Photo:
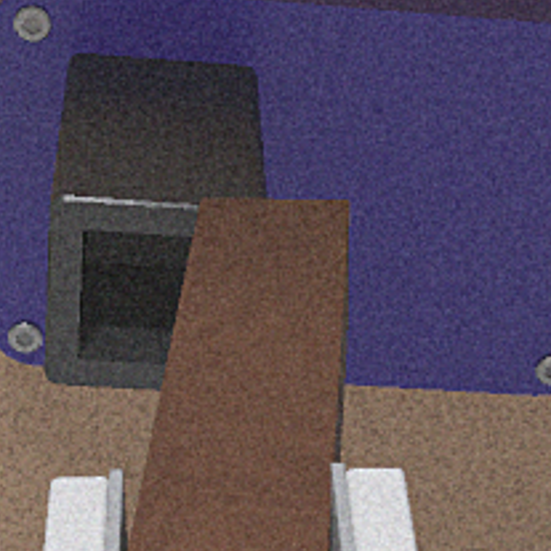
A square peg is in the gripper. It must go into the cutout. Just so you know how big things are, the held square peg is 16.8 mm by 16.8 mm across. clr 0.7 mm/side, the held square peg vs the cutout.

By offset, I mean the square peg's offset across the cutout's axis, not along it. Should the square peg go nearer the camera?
No
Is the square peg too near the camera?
Yes
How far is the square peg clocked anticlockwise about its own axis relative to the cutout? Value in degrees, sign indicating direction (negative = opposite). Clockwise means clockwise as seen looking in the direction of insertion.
6
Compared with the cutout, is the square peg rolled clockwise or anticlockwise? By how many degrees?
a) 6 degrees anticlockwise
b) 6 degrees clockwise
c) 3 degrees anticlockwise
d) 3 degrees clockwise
a
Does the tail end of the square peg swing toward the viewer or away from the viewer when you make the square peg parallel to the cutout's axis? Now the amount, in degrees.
0 degrees
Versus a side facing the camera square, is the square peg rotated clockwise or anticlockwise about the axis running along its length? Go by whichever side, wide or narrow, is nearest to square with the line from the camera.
Anticlockwise
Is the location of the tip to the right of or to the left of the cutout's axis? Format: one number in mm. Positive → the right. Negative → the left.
14.6
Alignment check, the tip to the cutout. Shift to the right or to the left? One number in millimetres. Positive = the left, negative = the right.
14.6
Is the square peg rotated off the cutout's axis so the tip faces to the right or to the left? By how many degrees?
6 degrees right
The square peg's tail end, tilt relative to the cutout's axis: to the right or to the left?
Left
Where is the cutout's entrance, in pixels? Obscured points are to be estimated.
(154, 300)
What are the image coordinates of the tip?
(276, 265)
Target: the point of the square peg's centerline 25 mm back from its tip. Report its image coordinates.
(261, 377)
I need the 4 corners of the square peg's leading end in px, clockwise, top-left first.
(201, 197), (349, 200), (348, 330), (205, 327)
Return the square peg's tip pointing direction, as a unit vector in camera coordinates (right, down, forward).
[0.05, -0.56, 0.83]
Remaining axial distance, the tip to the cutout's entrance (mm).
12.3 mm
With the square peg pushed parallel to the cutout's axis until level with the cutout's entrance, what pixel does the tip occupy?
(271, 216)
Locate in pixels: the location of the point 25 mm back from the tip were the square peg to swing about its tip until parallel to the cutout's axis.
(285, 378)
